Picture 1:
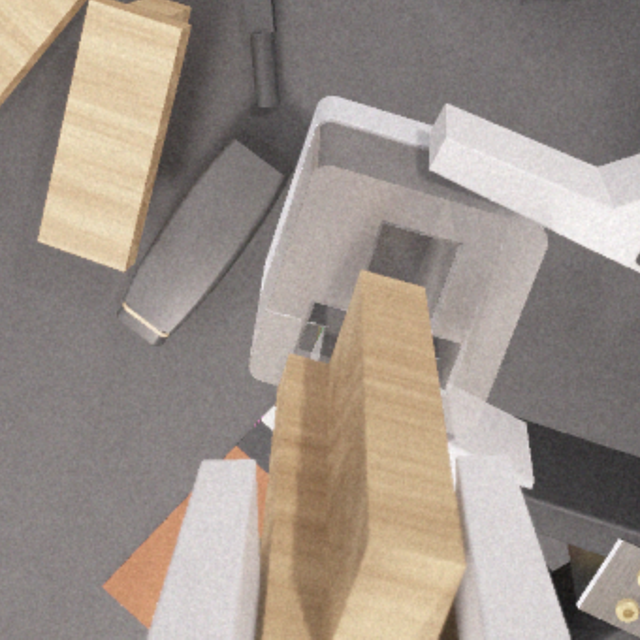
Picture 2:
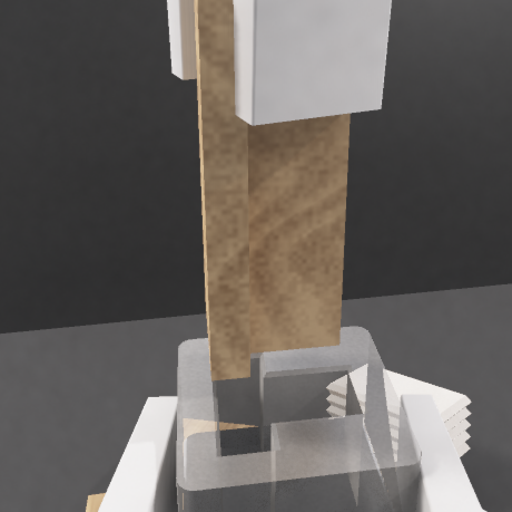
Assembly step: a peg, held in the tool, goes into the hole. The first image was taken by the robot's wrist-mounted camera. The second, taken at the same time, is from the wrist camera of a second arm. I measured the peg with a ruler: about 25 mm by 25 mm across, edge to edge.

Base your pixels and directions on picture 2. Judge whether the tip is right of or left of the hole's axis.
Left
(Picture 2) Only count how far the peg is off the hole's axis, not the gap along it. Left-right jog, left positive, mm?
-3.2 mm
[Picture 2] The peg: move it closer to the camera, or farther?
Closer
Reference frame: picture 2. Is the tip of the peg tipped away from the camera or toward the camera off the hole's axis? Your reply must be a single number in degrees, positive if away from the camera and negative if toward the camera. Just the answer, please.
0
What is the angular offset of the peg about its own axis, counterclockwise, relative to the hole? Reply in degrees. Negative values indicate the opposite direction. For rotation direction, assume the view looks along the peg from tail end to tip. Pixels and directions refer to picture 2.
1
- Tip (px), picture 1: [370, 343]
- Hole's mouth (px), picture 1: [396, 305]
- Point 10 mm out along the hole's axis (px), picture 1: [398, 332]
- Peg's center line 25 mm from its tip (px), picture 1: [373, 429]
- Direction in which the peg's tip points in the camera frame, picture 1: [-0.03, -0.27, 0.96]
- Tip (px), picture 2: [272, 334]
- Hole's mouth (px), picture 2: [287, 394]
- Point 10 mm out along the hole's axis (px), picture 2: [288, 352]
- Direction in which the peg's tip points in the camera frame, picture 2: [-0.02, 0.93, 0.36]
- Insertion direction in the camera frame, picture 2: [-0.02, 0.93, 0.36]
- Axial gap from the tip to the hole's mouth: 11.5 mm
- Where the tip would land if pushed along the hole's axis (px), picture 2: [271, 382]
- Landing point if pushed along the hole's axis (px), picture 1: [369, 311]
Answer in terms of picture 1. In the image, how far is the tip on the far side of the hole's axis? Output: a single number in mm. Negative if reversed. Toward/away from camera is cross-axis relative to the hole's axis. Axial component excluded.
0.9
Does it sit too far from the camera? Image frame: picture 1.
Yes.
